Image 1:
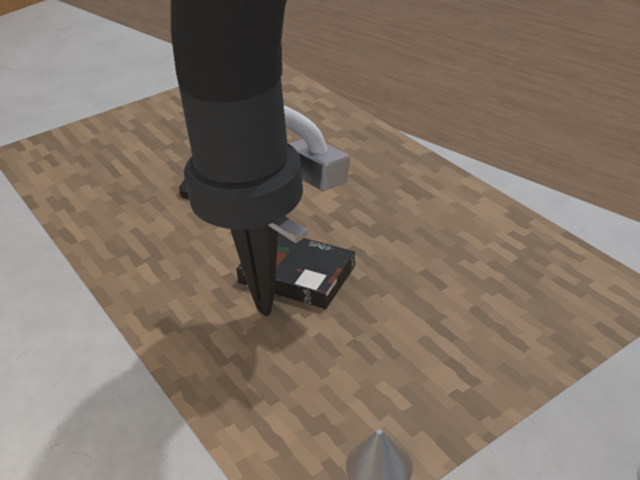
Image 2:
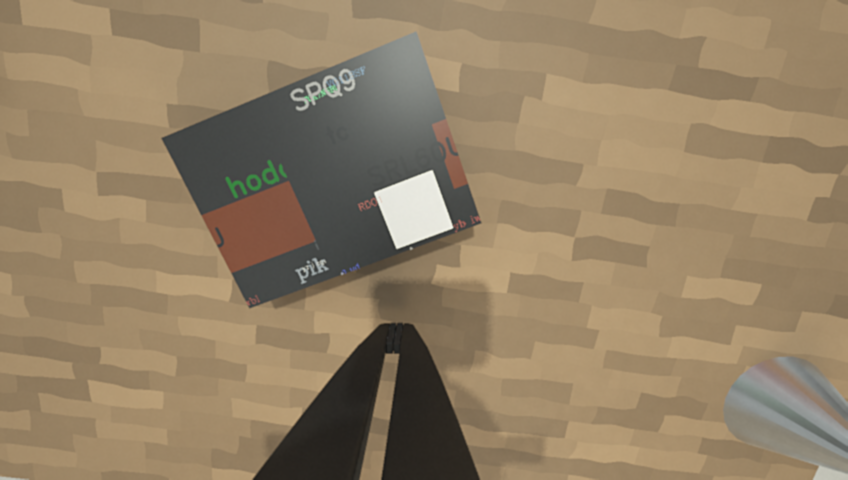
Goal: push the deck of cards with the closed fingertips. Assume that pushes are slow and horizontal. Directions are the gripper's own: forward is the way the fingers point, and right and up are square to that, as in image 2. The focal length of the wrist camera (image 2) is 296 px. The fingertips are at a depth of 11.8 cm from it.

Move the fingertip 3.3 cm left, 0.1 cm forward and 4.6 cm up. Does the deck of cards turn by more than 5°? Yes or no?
Yes
